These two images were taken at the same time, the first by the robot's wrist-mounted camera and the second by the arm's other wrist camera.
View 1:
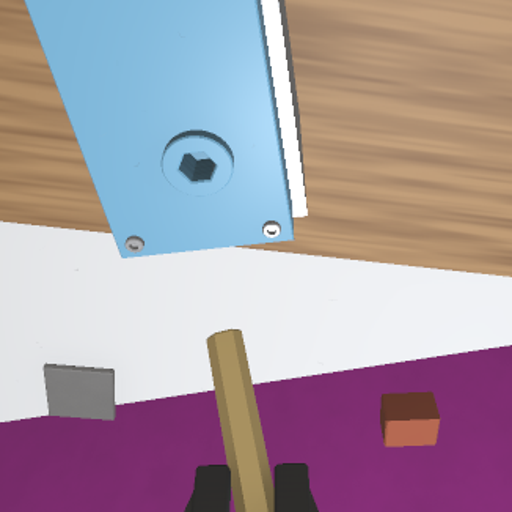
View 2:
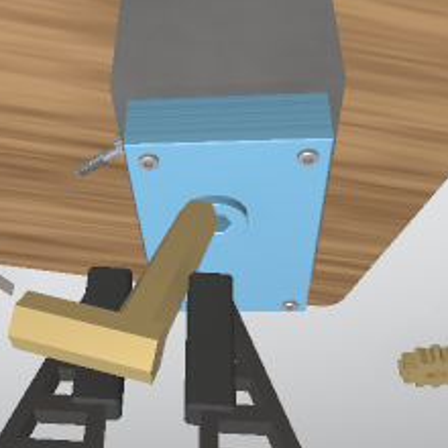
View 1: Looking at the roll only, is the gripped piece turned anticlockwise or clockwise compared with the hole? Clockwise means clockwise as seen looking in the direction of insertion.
Clockwise

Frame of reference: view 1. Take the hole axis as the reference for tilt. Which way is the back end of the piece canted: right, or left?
It's canted right.

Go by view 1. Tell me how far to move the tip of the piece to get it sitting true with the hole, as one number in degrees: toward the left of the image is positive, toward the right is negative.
-19°

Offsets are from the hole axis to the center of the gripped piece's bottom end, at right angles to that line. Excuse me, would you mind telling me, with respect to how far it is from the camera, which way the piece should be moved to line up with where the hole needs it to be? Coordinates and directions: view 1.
Nearer the camera

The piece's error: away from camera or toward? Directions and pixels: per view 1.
Away from the camera.

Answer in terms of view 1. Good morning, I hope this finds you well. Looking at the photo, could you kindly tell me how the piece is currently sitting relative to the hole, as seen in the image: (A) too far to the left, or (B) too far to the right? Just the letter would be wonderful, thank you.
B

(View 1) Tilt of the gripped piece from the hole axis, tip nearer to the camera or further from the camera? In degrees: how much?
28° nearer

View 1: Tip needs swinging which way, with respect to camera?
Away from the camera.
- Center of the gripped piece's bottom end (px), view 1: [223, 333]
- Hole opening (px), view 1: [197, 167]
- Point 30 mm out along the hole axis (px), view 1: [176, 252]
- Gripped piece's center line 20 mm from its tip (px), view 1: [240, 424]
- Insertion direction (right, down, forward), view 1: [-0.01, -0.50, 0.87]
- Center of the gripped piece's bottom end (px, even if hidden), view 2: [199, 216]
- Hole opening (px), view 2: [214, 224]
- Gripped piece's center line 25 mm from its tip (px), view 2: [170, 271]
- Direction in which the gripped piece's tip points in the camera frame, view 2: [0.25, -0.37, 0.89]
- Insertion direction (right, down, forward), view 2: [0.04, -0.81, 0.59]
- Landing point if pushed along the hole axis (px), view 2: [200, 138]
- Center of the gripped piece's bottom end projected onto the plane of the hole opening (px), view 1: [230, 269]

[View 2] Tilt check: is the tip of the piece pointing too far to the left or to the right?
right

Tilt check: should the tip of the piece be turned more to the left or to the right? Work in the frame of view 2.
left
